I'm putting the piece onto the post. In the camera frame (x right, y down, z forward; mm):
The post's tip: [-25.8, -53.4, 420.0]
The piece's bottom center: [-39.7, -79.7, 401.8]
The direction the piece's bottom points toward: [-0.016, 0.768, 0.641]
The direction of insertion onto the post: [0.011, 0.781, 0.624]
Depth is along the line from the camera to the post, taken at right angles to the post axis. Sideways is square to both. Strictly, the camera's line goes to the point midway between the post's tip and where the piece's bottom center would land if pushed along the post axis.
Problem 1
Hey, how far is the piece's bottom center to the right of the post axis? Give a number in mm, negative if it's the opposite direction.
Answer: -13
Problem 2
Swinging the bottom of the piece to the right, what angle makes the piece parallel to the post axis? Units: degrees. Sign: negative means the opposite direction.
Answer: +1
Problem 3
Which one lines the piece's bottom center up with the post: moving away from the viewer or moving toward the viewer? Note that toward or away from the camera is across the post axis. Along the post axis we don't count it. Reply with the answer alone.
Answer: Toward
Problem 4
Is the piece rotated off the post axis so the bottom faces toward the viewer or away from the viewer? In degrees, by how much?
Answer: Away, 1 degree
